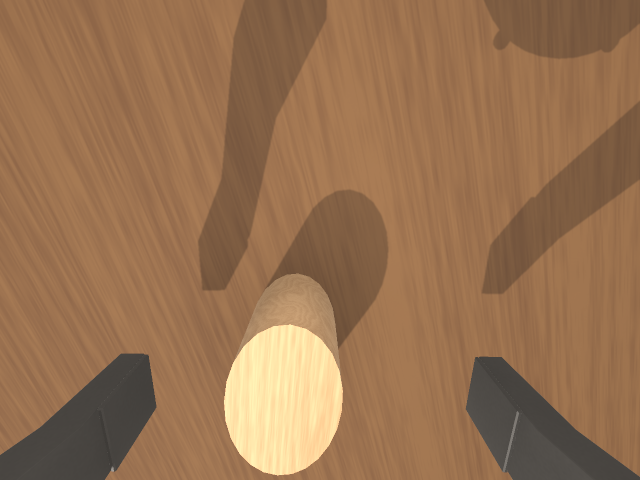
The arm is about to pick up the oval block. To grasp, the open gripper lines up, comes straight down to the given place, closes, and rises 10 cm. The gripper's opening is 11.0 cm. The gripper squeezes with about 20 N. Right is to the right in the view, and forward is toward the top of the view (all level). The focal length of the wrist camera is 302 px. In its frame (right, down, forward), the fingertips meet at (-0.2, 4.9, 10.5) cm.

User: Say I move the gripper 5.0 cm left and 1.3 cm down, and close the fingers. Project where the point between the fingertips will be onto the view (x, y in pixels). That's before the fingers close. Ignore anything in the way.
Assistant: (182, 360)

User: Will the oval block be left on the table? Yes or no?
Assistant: Yes

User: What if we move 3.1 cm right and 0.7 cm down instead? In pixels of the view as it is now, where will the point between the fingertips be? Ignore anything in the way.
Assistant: (397, 367)

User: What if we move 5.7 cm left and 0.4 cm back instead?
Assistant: (149, 393)
